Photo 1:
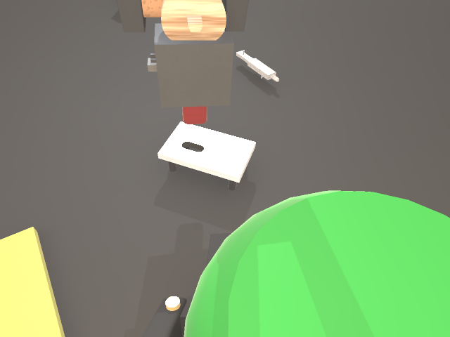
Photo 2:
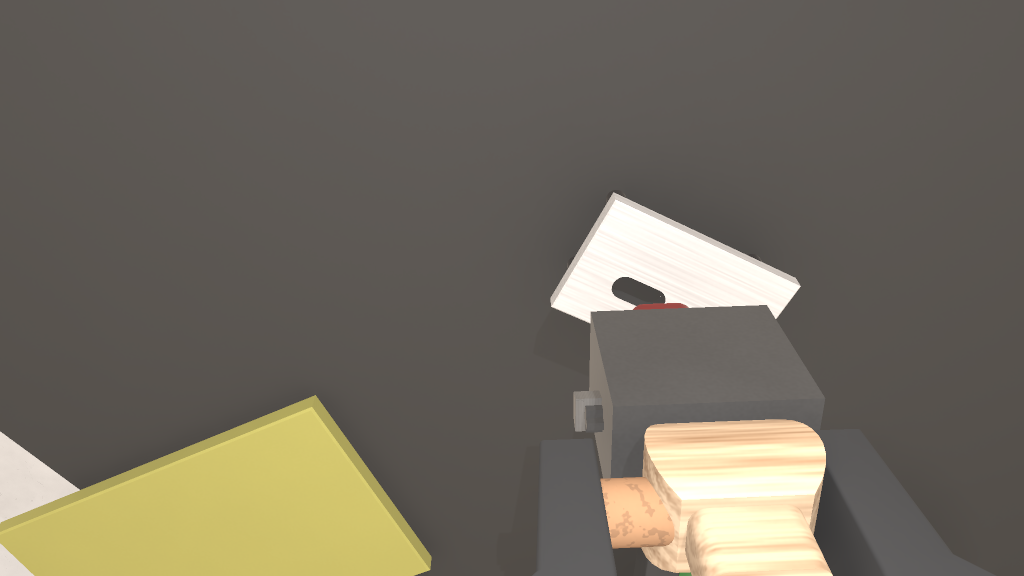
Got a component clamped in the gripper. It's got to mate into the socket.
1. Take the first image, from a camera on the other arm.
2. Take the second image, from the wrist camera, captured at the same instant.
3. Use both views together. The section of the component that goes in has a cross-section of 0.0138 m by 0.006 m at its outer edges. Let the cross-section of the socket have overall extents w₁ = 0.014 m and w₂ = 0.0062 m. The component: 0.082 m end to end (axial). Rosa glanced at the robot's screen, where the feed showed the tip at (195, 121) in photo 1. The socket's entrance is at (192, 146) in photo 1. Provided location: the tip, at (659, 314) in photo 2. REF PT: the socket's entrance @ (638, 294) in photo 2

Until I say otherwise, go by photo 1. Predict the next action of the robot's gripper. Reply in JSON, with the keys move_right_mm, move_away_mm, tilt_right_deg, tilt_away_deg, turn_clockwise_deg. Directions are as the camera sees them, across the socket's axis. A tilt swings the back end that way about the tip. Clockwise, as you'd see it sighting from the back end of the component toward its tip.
{"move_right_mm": -2.1, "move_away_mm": -4.2, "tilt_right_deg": -1, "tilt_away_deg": -3, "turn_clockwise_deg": 28}
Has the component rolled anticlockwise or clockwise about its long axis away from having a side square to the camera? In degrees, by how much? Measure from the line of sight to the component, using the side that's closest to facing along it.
Anticlockwise, 3 deg
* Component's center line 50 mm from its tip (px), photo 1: (193, 34)
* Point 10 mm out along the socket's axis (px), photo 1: (192, 134)
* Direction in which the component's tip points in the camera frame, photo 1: [-0.05, 0.69, 0.73]
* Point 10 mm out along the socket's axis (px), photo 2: (644, 315)
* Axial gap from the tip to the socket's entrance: 16.4 mm
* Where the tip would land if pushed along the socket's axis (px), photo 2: (648, 279)
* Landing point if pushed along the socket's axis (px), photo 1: (196, 141)
